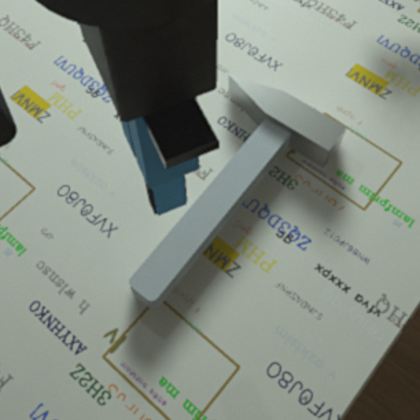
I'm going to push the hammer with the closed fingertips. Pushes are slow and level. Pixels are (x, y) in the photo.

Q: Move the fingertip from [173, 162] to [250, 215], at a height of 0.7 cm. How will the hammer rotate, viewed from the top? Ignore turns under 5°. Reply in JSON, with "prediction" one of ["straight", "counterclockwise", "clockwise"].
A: {"prediction": "counterclockwise"}
